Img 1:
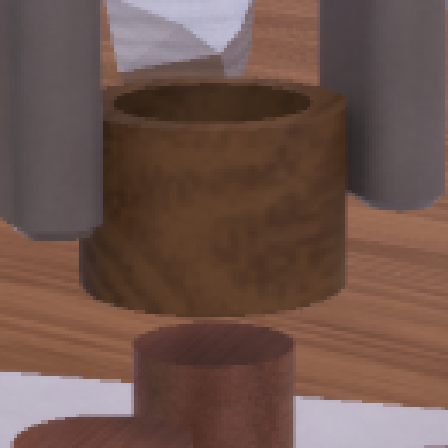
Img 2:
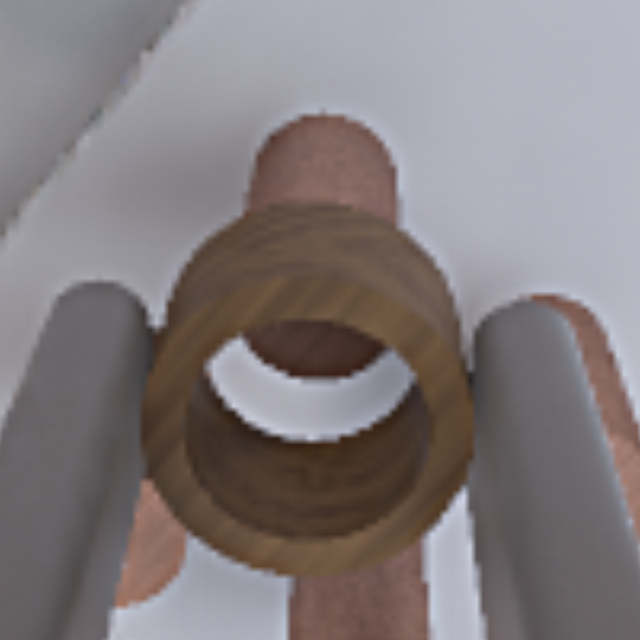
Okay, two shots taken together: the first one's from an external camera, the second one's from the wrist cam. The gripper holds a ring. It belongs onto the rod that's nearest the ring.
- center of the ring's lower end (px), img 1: (213, 282)
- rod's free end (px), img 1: (213, 343)
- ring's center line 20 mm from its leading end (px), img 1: (212, 106)
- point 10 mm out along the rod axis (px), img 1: (213, 257)
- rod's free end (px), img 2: (318, 301)
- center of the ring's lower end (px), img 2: (311, 341)
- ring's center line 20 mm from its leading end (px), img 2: (307, 431)
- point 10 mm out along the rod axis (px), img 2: (316, 339)
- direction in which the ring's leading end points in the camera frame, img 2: [0.01, -0.46, 0.89]
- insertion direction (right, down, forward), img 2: [0.02, -0.46, 0.89]
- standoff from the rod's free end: 7.5 mm
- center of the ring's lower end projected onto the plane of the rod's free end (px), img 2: (313, 312)
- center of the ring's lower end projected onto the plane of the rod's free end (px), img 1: (213, 347)

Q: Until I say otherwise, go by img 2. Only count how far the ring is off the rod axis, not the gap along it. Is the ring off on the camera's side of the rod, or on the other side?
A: the other side

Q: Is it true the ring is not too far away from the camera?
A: No
